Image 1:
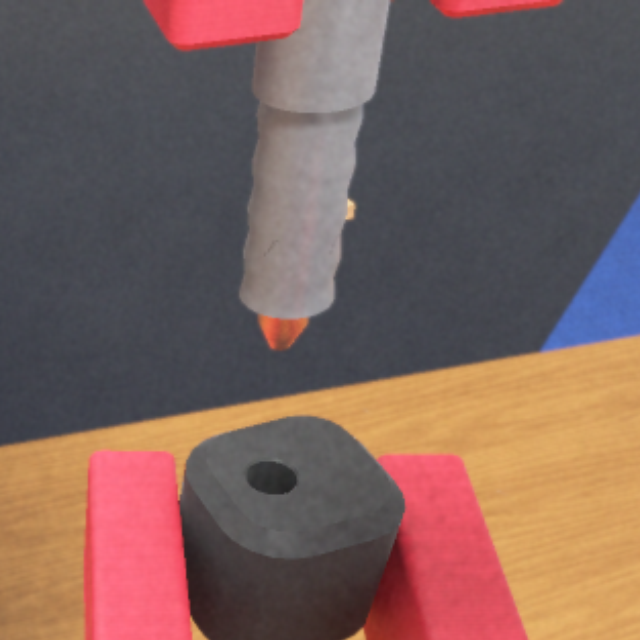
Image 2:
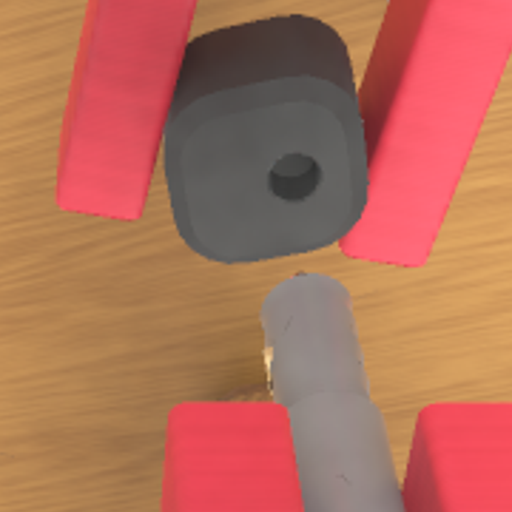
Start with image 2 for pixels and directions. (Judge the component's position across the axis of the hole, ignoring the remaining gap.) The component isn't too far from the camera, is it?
Yes, it is.

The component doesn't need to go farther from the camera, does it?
No, it doesn't.

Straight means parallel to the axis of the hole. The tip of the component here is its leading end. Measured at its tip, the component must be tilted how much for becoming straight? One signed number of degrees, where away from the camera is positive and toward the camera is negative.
+4.0°

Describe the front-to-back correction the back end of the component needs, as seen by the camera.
Leaning toward the camera

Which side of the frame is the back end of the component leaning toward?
Right

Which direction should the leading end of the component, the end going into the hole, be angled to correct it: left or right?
right

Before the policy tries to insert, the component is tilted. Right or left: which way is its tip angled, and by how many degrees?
Left, 2.3 degrees
